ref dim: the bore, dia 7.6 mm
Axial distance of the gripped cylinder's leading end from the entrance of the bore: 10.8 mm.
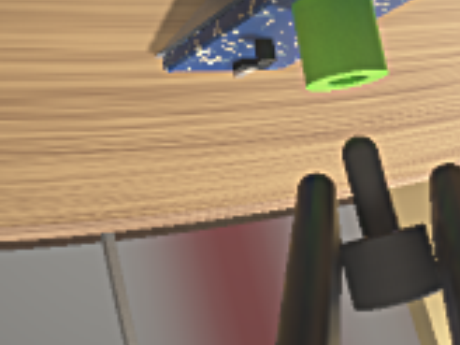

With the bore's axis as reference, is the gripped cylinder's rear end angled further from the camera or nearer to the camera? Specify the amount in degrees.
0.0 degrees
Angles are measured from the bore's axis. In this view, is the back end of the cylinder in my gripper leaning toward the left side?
No
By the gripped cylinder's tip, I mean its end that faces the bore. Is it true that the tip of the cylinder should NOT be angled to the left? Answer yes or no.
yes
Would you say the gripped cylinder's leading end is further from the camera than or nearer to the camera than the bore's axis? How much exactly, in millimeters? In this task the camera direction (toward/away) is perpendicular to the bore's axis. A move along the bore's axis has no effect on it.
Hard to tell from this view: somewhere between 7 mm nearer and 7 mm further. I'd look again from closer, or from another side.
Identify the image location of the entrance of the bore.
(347, 80)
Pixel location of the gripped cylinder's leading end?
(355, 136)
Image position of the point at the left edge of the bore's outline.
(327, 84)
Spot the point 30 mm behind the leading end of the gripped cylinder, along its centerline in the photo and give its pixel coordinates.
(395, 287)
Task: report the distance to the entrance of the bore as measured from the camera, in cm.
15.8 cm
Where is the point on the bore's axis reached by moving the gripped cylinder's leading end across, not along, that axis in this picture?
(358, 135)
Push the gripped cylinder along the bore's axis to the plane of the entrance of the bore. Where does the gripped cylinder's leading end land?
(344, 82)
